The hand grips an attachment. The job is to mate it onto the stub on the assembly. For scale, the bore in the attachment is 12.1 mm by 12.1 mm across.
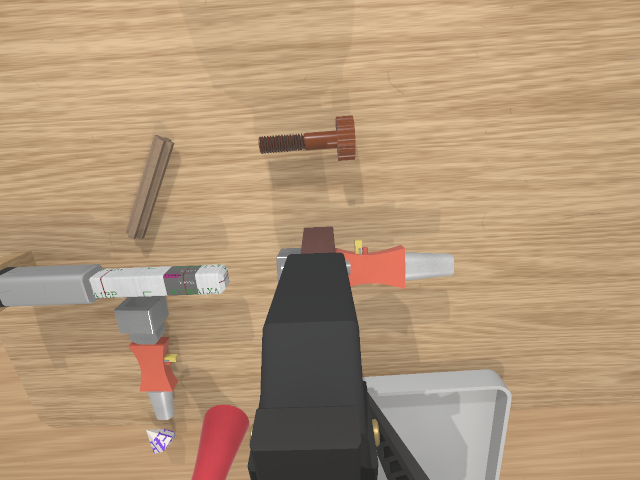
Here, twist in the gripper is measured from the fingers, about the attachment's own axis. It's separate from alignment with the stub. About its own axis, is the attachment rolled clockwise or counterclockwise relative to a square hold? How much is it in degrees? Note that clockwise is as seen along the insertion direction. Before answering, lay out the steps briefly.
Across its leading end, its midline runs from (278, 252) to (281, 289)
Square in the fingers, that would run from (278, 253) to (281, 287)
So it's rolled about 16° clockwise
Answer: Clockwise, 16°

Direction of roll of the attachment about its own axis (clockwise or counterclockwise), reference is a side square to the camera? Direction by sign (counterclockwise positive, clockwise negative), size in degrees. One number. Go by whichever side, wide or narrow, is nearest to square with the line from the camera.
16

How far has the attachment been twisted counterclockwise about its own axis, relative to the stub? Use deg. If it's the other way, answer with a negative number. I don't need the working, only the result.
-10
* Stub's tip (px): (226, 278)
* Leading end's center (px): (280, 271)
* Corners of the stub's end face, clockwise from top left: (227, 267), (230, 282), (225, 290), (222, 274)
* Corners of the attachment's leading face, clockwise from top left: (281, 247), (283, 283), (278, 296), (276, 256)
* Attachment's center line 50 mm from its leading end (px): (382, 267)
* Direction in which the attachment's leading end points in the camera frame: [-1.00, 0.04, 0.02]
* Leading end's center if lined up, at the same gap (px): (280, 276)
